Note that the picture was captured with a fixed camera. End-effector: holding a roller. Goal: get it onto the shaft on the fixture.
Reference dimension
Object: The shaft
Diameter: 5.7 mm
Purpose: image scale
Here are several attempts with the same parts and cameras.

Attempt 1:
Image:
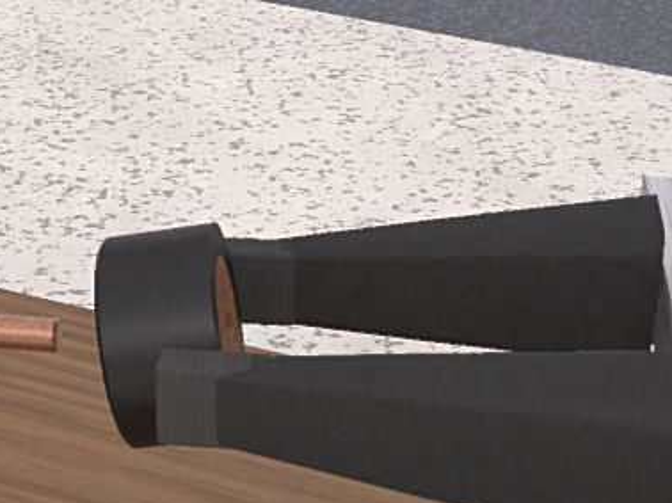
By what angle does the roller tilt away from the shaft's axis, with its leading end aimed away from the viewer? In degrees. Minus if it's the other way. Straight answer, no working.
1
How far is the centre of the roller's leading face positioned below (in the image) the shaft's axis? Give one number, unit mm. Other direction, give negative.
0.6
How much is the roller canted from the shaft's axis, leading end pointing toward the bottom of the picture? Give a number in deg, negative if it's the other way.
11
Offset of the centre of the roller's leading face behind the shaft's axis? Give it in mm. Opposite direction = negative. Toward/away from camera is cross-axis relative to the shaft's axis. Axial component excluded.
-1.4
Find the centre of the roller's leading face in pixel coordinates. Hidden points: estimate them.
(118, 343)
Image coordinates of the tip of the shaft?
(58, 335)
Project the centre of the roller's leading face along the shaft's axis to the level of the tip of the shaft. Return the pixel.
(56, 339)
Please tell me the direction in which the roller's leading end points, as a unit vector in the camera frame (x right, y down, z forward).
[-0.98, 0.12, 0.17]

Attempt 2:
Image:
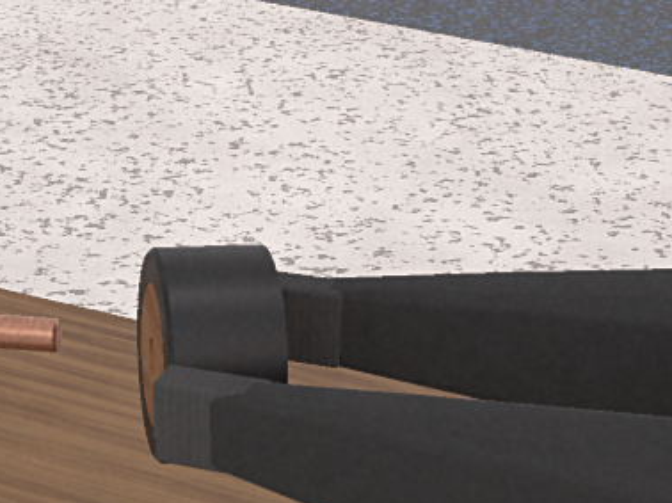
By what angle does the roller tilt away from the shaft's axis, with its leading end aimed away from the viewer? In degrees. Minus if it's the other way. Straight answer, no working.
-18
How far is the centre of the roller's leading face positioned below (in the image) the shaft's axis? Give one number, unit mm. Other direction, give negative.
2.2
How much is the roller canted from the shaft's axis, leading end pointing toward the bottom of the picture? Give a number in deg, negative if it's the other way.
7
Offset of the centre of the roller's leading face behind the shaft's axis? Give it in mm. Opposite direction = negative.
-4.7
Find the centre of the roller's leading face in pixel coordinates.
(151, 356)
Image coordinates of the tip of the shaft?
(58, 335)
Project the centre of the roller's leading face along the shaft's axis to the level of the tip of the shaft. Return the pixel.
(51, 348)
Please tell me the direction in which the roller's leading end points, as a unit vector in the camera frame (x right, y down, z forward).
[-0.99, 0.05, -0.15]

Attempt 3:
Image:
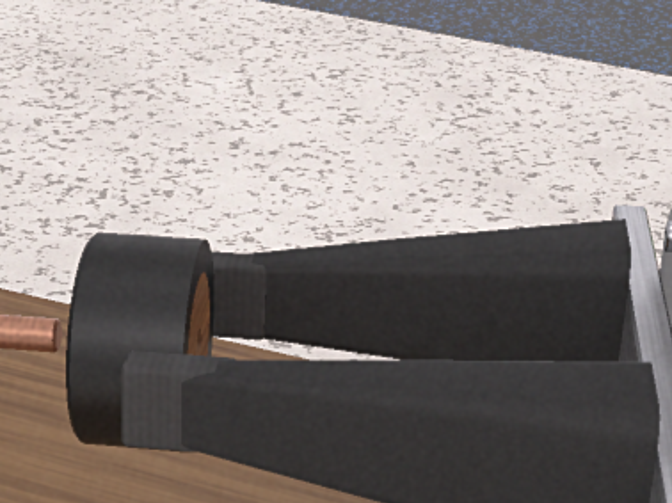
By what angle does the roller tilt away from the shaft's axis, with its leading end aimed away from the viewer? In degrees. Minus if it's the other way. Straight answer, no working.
0
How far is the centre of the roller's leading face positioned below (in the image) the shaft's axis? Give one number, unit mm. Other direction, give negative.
0.0
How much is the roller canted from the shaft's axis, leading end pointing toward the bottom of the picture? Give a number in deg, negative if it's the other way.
0
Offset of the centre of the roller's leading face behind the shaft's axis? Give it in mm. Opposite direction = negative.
0.0
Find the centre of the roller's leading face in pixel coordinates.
(88, 338)
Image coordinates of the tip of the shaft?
(58, 335)
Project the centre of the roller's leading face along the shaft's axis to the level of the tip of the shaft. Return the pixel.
(58, 335)
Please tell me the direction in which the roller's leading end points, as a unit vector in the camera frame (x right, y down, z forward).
[-0.99, -0.08, 0.15]

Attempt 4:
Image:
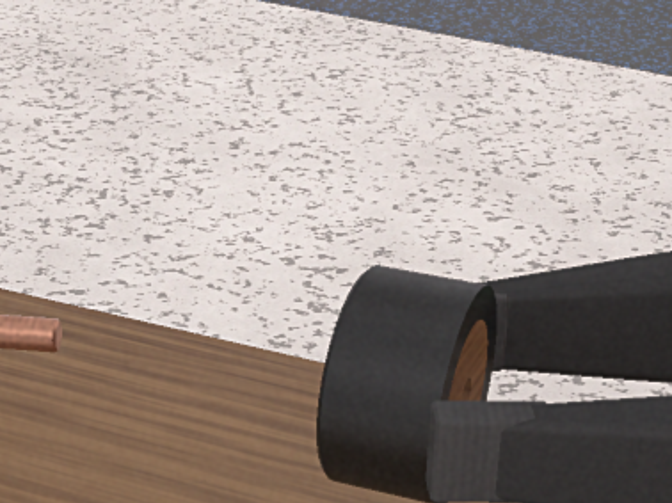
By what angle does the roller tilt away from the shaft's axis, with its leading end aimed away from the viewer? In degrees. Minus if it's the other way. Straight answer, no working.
13
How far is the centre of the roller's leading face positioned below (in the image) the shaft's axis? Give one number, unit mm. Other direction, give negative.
2.4
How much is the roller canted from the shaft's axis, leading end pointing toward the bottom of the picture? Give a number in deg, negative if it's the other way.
-7
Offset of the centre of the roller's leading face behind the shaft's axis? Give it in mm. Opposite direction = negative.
-4.6
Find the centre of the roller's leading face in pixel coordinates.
(352, 372)
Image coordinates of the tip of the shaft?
(58, 335)
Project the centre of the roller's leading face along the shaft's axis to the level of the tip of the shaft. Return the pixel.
(51, 350)
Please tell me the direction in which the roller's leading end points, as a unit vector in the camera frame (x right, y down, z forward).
[-0.91, -0.21, 0.36]

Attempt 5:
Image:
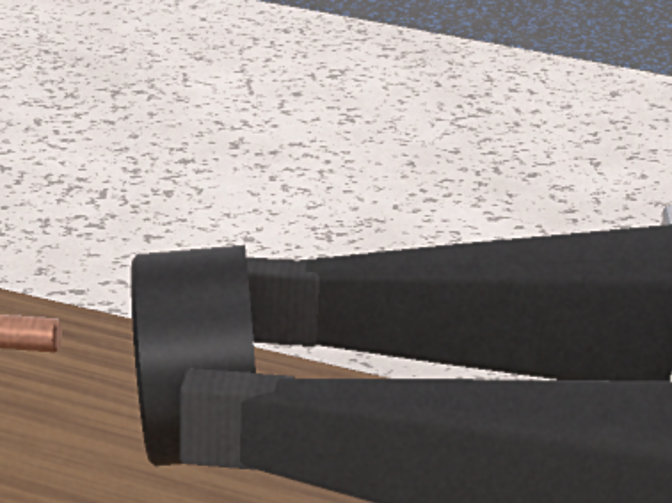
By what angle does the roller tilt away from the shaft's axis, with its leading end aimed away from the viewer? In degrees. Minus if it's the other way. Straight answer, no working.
-6
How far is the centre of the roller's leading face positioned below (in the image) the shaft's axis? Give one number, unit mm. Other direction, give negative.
3.0
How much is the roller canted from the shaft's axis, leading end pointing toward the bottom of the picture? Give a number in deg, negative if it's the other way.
9
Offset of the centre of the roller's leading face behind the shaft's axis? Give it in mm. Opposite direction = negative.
-0.4
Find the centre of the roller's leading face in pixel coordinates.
(141, 360)
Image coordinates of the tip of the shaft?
(58, 335)
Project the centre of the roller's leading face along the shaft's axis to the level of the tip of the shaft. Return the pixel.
(57, 354)
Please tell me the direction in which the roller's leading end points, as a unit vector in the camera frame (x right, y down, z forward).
[-1.00, 0.08, 0.05]

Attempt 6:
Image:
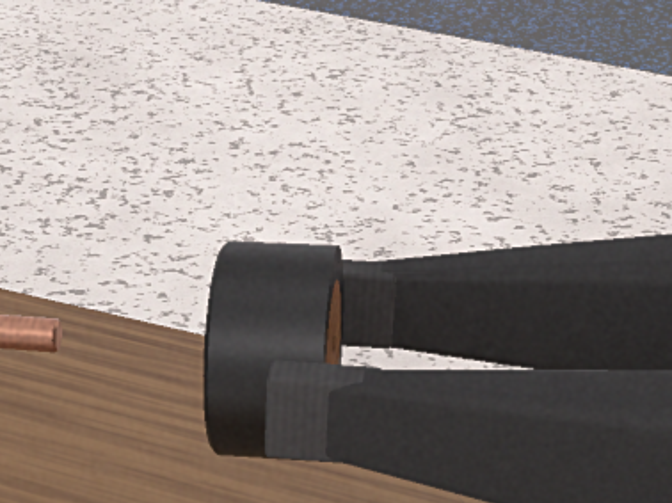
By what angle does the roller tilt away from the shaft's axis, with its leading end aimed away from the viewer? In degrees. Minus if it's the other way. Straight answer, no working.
2
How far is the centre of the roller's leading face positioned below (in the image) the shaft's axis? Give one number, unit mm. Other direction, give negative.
0.1
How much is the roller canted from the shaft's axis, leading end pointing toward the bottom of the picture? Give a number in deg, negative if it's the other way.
1
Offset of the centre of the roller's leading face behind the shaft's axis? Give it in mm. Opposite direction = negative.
-0.1
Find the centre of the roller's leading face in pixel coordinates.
(220, 348)
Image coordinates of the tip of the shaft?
(58, 335)
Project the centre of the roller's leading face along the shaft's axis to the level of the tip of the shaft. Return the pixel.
(58, 336)
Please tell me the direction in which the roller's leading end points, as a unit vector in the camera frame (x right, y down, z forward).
[-0.98, -0.06, 0.18]

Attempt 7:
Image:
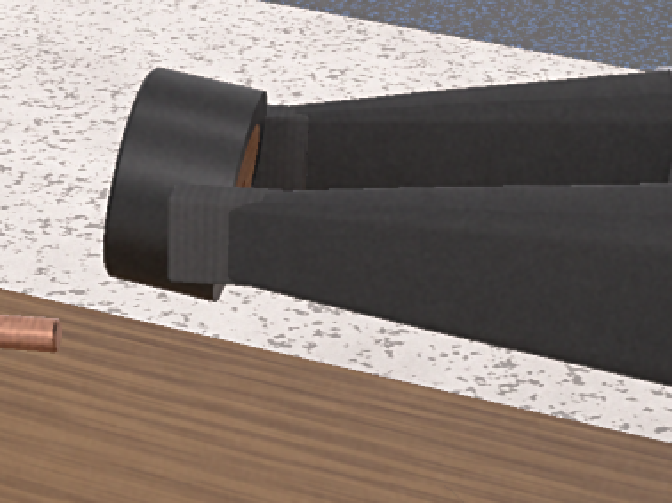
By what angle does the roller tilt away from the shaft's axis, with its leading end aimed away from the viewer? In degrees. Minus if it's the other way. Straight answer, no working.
-1
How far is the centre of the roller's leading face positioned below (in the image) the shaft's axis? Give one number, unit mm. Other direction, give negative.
-27.4
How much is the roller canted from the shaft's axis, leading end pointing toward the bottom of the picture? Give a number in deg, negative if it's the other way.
-10
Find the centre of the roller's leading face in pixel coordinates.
(131, 172)
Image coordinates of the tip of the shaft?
(58, 335)
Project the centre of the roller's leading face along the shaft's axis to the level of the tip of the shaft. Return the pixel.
(69, 168)
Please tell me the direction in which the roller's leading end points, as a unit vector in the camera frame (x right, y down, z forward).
[-0.96, -0.24, 0.11]
